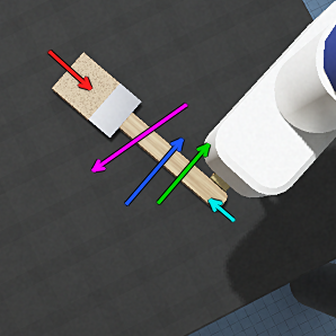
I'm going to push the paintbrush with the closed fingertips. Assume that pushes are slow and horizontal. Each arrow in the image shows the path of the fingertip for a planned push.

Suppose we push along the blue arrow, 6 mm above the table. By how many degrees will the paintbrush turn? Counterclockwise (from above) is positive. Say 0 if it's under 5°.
22
